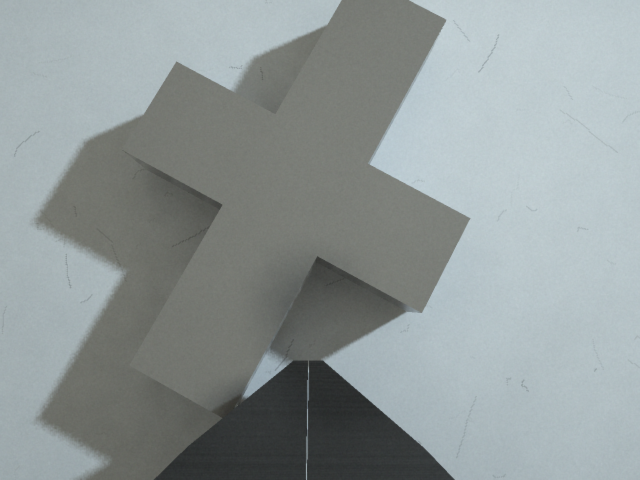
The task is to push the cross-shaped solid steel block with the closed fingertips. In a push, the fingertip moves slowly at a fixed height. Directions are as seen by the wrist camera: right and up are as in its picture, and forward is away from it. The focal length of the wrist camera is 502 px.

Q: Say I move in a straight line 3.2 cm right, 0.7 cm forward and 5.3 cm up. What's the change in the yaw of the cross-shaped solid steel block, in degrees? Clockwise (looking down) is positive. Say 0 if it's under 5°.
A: -41

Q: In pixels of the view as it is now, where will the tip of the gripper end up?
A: (439, 160)

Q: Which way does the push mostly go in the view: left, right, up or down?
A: up

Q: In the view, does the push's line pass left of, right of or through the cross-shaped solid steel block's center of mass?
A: Right of it
